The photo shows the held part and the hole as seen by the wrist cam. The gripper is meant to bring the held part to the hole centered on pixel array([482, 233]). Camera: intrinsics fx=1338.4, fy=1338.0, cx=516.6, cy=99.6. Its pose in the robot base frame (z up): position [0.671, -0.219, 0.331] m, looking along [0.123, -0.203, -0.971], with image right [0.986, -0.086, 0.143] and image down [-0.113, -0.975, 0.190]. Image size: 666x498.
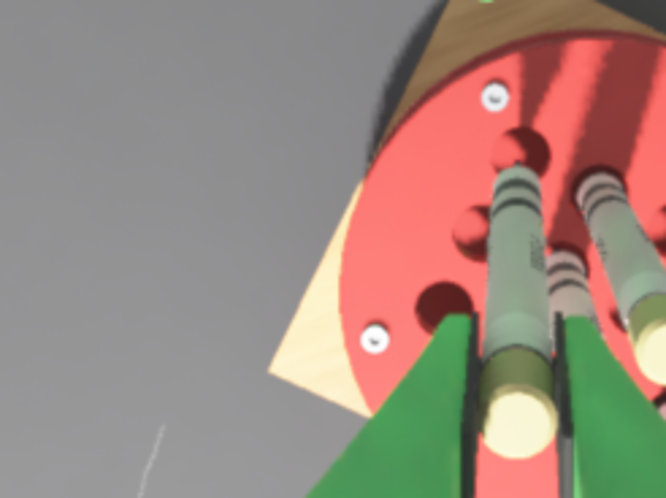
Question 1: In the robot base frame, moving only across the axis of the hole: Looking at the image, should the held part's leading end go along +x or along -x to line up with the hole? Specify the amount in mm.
-x, 10 mm
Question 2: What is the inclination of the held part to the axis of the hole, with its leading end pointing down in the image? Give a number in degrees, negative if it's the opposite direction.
-4
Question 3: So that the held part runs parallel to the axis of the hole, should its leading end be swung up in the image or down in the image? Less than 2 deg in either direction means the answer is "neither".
Down
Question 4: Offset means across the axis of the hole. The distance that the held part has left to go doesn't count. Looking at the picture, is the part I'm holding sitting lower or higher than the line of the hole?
higher
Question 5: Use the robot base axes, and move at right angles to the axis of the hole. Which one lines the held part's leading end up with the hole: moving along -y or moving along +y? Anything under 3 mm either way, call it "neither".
-y
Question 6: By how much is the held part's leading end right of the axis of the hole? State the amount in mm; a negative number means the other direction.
8
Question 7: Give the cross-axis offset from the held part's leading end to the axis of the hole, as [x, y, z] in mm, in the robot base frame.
[-9.5, -16.7, 0.1]
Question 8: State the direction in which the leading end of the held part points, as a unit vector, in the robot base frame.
[0.14, 0.01, -0.99]
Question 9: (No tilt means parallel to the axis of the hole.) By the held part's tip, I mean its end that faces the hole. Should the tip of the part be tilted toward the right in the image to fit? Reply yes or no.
no
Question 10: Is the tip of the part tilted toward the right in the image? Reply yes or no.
yes
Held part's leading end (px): (517, 161)
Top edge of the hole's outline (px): (482, 203)
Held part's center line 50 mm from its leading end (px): (517, 227)
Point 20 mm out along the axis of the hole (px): (483, 255)
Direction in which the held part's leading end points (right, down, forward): [0.00, -0.21, 0.98]
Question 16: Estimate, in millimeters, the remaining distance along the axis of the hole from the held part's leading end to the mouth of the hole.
Unclear when looking along the axis: about 0 to 30 mm. A side view would help.
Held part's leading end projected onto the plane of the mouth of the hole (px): (516, 159)
